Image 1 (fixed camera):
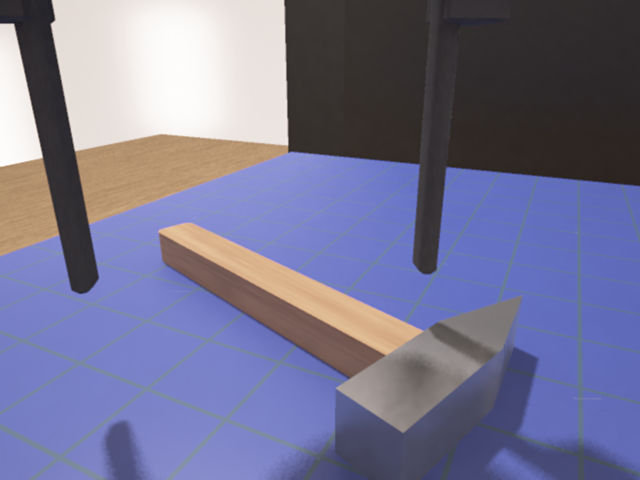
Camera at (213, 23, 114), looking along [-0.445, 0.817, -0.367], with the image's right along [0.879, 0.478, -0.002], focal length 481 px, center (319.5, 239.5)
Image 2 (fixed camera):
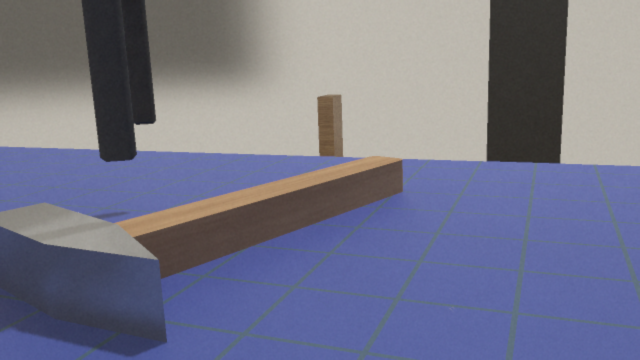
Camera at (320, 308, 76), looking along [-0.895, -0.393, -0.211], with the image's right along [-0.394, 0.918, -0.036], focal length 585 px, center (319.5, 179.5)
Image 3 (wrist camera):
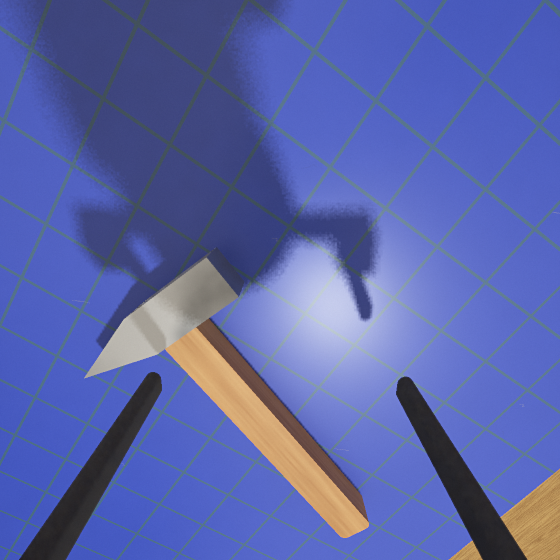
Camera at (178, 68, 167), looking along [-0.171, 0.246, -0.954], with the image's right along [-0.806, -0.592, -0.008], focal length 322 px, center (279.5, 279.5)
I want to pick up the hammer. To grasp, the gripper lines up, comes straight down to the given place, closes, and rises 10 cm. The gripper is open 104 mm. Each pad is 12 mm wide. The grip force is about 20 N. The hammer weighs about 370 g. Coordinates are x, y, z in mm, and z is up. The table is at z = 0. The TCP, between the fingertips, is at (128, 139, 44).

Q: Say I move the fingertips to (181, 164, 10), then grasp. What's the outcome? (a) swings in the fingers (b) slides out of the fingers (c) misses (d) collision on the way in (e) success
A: e

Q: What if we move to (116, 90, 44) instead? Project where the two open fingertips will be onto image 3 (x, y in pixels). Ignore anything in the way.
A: (247, 314) and (497, 318)

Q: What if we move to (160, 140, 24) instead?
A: (119, 325) and (332, 329)

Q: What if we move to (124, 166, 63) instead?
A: (120, 459) and (373, 464)

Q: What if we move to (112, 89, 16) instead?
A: (260, 295) and (469, 298)

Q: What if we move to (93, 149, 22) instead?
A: (223, 402) and (416, 406)

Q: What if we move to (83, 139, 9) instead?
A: (252, 384) and (433, 387)

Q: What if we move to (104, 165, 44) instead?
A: (178, 443) and (395, 447)
